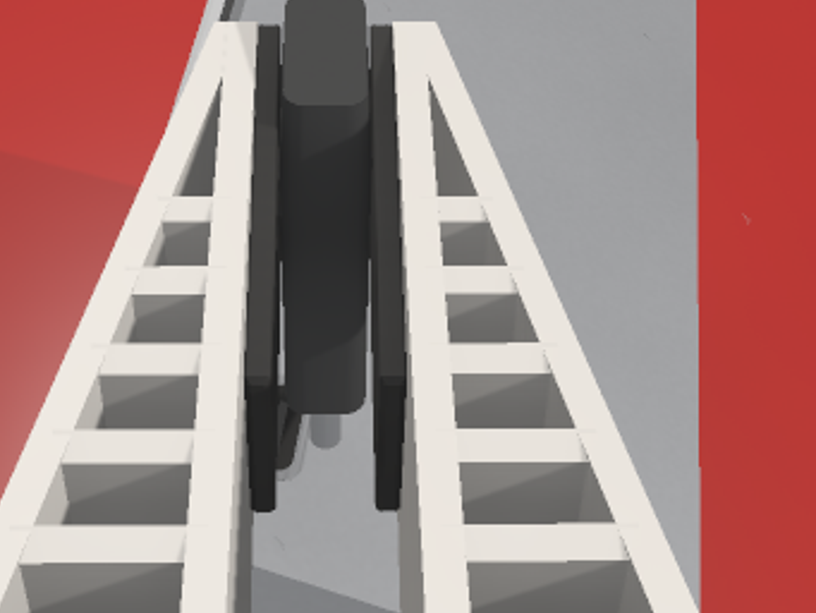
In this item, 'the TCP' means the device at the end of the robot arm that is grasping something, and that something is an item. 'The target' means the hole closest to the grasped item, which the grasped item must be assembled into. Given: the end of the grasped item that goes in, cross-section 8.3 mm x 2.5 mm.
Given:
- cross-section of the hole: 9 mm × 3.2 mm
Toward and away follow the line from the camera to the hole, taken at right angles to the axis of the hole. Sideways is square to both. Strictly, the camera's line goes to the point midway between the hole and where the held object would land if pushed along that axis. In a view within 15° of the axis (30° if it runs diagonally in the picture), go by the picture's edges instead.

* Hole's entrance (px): [280, 426]
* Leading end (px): [325, 408]
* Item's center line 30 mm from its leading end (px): [325, 142]
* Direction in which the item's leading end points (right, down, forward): [-0.01, 0.70, 0.72]
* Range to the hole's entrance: 14.9 cm
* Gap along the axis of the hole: 6 mm
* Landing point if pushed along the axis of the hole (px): [301, 450]
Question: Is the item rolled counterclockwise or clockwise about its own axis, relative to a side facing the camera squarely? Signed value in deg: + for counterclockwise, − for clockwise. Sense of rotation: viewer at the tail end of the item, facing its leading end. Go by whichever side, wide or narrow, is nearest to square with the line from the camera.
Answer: 0
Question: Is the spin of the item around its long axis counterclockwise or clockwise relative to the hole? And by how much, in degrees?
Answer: Counterclockwise, 9°
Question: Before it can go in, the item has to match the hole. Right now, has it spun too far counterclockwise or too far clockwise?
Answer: counterclockwise
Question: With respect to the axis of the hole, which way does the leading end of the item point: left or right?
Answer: Right
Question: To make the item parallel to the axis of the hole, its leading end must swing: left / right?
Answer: Left
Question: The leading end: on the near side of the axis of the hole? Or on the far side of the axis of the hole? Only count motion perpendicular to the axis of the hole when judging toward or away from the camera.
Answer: Near side
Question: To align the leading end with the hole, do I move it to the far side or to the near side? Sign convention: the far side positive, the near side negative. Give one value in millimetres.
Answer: 1
